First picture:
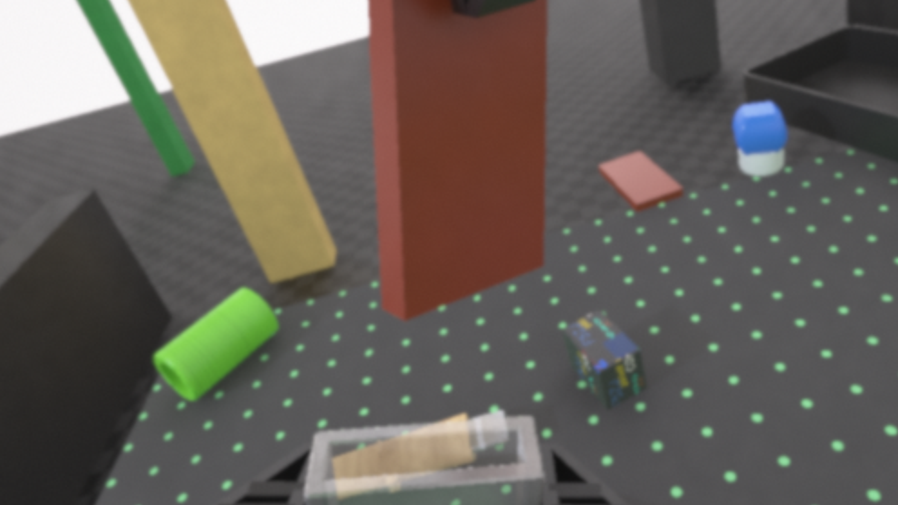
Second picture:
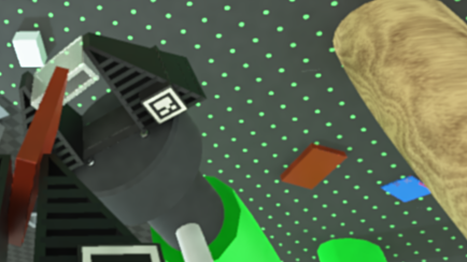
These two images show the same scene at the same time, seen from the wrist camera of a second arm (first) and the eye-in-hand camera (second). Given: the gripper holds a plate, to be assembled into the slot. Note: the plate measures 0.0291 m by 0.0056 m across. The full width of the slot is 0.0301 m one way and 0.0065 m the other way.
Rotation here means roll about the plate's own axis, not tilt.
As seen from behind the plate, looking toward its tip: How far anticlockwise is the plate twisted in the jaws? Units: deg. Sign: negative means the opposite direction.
-9.8
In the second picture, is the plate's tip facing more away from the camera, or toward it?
Away
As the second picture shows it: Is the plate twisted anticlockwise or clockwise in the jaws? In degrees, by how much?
9.8 degrees clockwise
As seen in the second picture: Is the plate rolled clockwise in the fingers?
Yes
